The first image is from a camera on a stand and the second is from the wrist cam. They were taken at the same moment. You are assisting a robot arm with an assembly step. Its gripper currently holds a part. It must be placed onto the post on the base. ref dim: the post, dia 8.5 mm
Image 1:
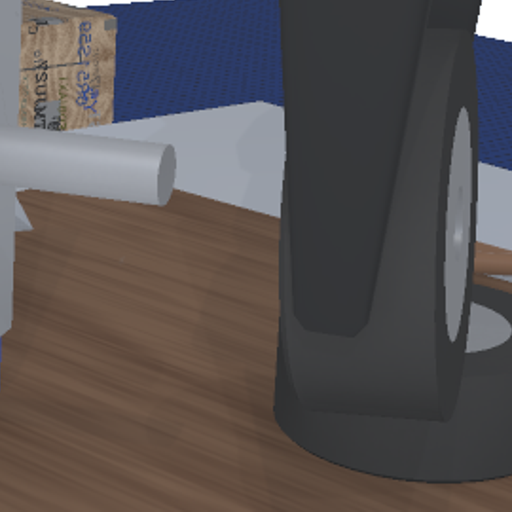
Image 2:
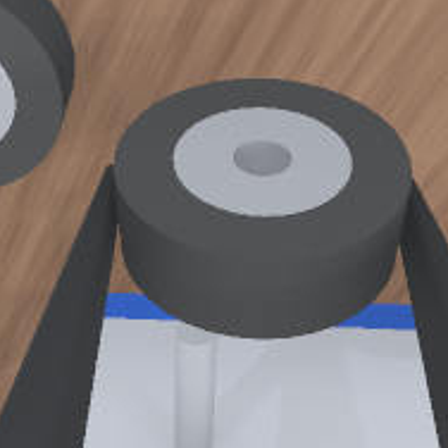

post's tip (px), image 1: (166, 175)
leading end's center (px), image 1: (318, 215)
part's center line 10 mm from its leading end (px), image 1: (395, 220)
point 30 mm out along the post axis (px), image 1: (380, 201)
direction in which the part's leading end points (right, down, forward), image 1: [-0.98, -0.04, 0.20]
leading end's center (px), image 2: (258, 238)
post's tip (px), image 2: (196, 329)
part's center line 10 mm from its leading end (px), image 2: (260, 195)
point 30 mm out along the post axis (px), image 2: (199, 208)
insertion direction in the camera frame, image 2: [-0.04, 0.77, 0.63]
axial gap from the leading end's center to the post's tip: 24 mm
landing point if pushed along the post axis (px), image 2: (250, 332)
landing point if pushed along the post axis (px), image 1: (141, 193)
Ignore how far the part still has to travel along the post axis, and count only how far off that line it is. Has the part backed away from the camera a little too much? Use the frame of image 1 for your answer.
No
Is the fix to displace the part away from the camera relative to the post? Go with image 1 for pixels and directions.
Yes
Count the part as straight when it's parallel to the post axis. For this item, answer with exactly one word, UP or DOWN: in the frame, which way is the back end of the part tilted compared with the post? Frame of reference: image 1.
UP
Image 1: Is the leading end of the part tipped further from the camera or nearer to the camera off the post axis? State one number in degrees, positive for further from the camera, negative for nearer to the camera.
-0.5
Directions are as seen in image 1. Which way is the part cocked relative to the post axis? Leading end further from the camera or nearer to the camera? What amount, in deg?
0.5° nearer
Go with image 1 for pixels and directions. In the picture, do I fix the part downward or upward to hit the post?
Fix it upward in the picture.
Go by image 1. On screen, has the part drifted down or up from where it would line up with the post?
Down
